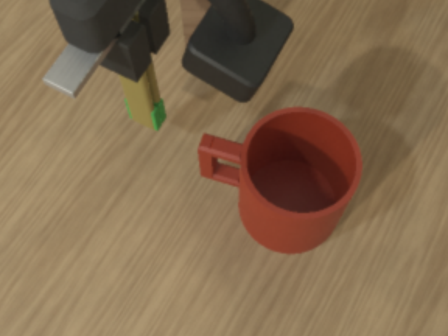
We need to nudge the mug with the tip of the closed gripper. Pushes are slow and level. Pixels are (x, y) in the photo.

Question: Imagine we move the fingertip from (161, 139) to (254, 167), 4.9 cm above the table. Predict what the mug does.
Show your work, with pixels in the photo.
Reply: In the photo, it goes mostly right.
The center of mass is at (284, 184). Projected to the push's height, it's at (286, 177).
The push's line passes through the center of mass.
Pushing right, through the center of mass, slides it with almost no turn.
Answer: It slides along with almost no turn.
